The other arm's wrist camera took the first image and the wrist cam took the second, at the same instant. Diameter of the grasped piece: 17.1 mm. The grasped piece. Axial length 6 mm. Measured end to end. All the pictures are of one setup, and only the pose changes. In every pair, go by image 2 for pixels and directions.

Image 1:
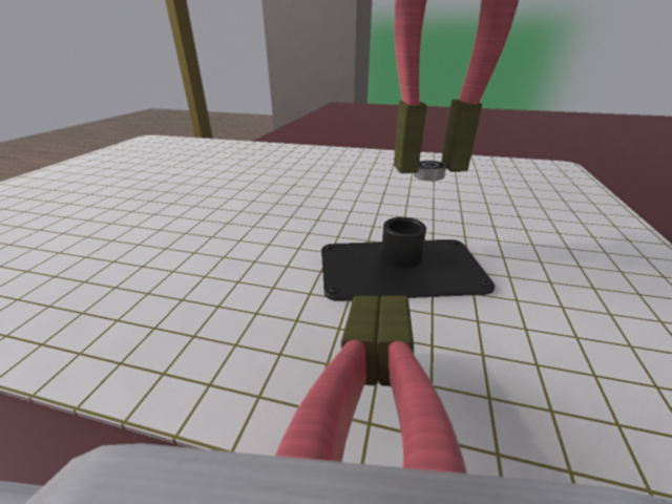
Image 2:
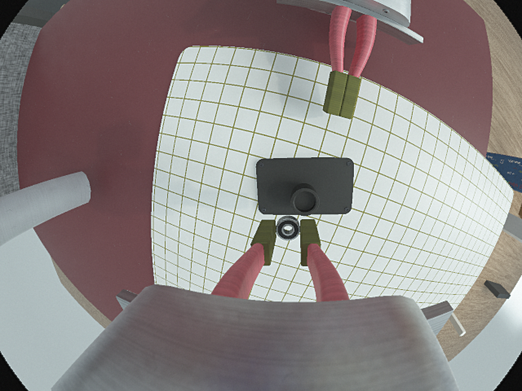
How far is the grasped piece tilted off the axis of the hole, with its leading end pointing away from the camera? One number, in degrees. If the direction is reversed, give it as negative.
0.0
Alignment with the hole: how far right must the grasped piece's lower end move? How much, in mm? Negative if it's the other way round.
14
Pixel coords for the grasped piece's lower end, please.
(288,226)
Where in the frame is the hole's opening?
(305,202)

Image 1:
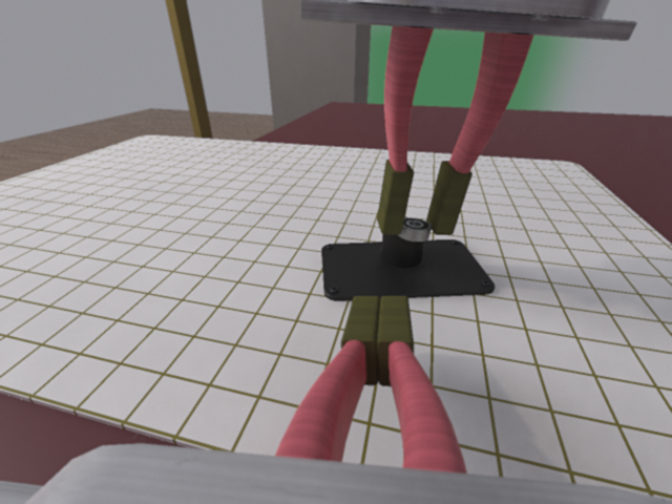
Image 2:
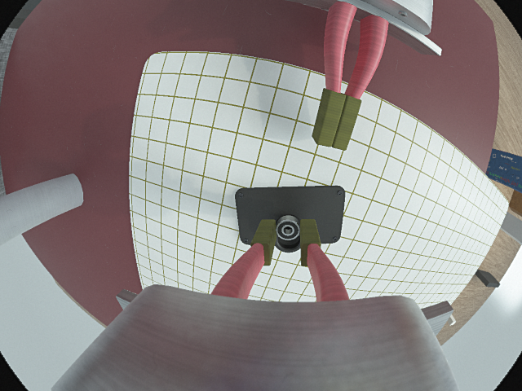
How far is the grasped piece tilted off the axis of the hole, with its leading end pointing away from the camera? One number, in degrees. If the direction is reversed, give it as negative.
-3.0
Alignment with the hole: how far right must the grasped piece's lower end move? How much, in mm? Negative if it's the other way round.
0
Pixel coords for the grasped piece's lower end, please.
(288,225)
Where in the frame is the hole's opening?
(289,240)

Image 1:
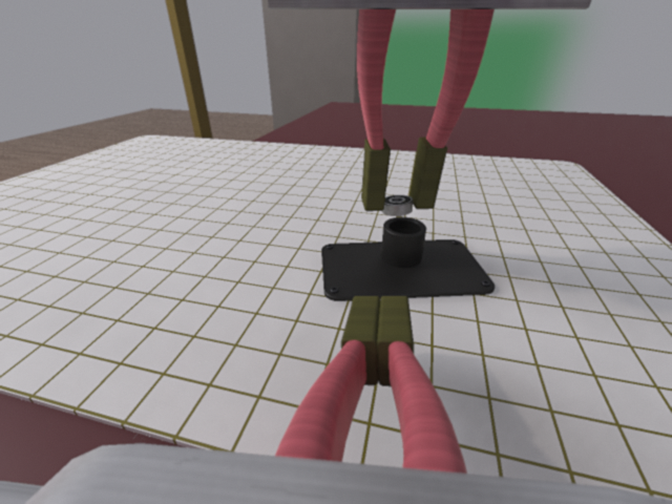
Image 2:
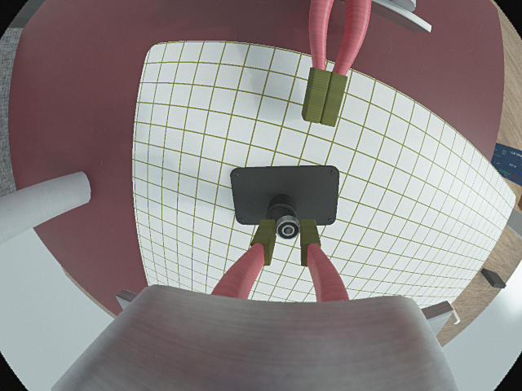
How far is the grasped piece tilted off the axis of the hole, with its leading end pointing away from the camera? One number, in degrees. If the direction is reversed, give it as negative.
-3.3
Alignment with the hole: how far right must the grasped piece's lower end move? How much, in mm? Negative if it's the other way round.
-5
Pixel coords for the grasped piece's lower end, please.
(287,225)
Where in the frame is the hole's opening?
(281,218)

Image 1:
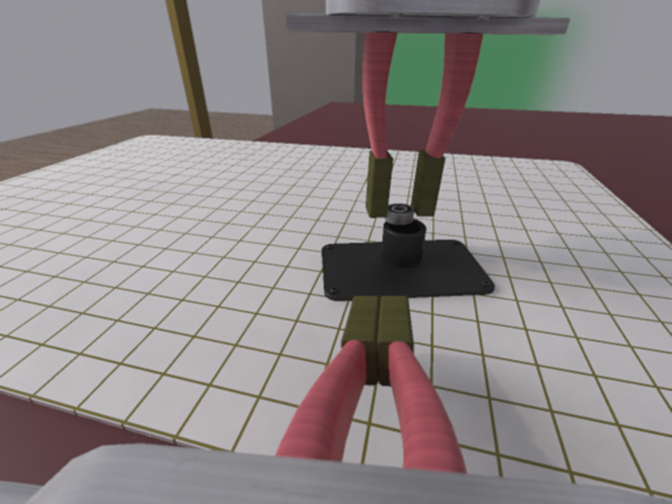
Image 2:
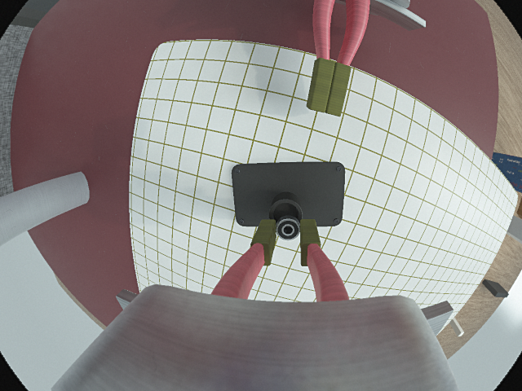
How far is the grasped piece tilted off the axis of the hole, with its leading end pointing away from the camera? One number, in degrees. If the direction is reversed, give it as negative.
-0.9
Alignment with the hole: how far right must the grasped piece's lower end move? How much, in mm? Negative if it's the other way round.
-2
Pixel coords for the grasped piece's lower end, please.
(288,226)
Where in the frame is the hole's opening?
(285,215)

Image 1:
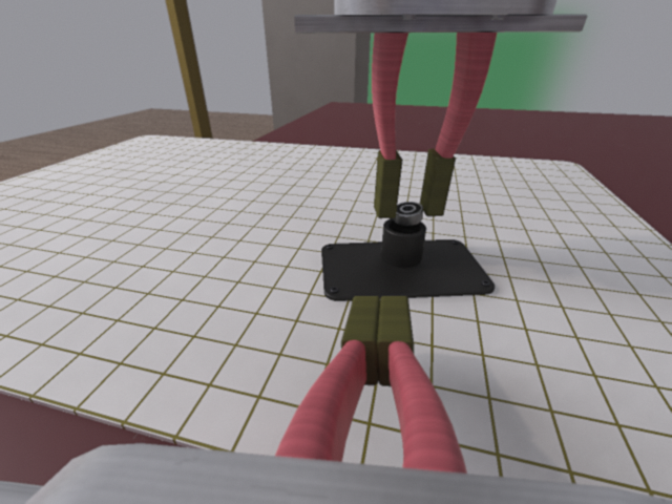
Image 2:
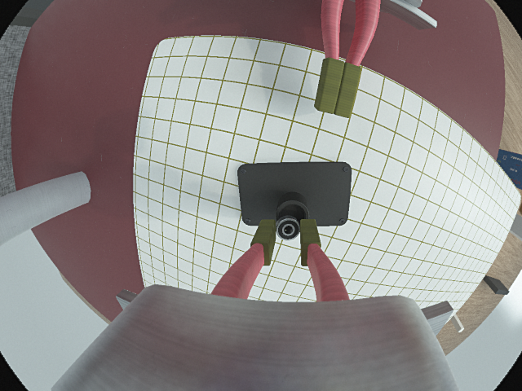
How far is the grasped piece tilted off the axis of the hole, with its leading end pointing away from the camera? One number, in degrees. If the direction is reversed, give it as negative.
4.3
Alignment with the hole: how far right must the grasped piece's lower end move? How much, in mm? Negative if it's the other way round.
3
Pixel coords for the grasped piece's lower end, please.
(287,226)
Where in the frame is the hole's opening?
(292,216)
